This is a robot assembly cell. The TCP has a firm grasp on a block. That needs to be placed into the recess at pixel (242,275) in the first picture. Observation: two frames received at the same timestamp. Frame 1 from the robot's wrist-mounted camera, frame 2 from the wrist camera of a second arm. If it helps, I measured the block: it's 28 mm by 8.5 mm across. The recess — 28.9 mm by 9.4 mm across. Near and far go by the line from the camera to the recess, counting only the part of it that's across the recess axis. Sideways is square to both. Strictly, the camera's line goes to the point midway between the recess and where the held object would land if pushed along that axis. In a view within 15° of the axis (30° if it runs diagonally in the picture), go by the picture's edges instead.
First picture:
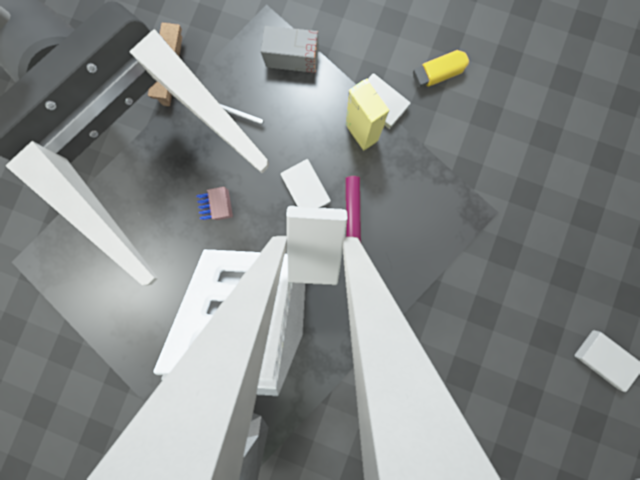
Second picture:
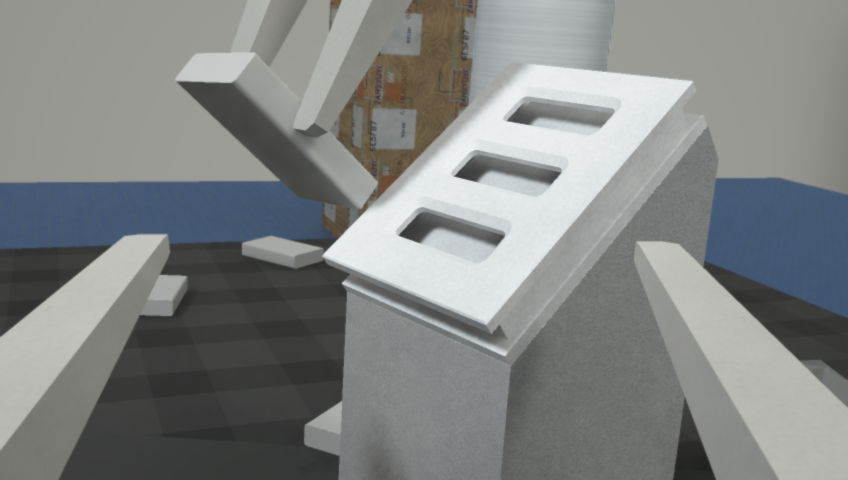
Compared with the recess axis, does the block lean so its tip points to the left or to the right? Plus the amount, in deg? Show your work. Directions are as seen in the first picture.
Tip at x=312, y=277
30 mm back along its center line: x=315, y=235
If it were straight, that would be at x=311, y=241
The difference has a component of 5.9 px to the right
At about 2.02 px/mm, that's 5.9 / 2.02 = 2.9 mm
Its back end leans asin(2.9 / 30) = 6° that way, so its tip points to the left
Answer: Left, 6 degrees
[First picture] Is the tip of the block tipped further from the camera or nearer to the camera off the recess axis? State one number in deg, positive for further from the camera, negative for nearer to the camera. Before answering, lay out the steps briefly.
If it were straight, the block would be seen about 35° from end-on
It's seen about 44° from end-on
Its back end leans 44 - 35 = 9° further from the camera, so its tip points nearer to the camera
Answer: -9
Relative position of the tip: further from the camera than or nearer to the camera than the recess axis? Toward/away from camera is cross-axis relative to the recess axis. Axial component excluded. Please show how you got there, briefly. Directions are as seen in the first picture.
The first picture: tip at x=312, y=277, recess at x=242, y=275
The second picture: tip at x=336, y=189, recess at x=444, y=228
Let g be the gap along the axis, d the offset away from the first picture's camera, and s the offset to the right in the first picture
s ≈ 37.8 mm
In the first picture it looks -12.9 mm out along the axis: 0.61 g + 0.78 d - 0.13 s = -12.9
In the second picture it looks 21.7 mm out along the axis: 0.81 g - 0.41 d + 0.42 s = 21.7
Solving: g = 1.4 mm, d = -11.4 mm
Answer: Nearer
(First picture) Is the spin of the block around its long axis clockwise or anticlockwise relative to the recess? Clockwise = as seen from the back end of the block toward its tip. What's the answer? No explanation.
Anticlockwise
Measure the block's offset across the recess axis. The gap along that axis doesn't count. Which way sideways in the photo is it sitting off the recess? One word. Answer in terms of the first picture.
right
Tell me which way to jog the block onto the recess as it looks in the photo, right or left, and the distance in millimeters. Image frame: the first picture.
Left, 37.8 millimeters
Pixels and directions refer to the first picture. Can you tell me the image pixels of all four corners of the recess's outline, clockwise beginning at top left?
x=219, y=267, x=269, y=270, x=266, y=283, x=215, y=280
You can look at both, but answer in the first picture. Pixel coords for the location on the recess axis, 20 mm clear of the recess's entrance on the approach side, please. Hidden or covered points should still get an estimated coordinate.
x=235, y=252
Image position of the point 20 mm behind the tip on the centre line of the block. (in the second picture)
x=283, y=136
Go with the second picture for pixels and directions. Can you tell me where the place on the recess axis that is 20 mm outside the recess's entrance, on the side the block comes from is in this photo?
x=403, y=158
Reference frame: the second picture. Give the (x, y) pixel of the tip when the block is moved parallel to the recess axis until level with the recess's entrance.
x=339, y=194
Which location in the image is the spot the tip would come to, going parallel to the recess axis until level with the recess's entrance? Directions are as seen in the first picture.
x=312, y=279
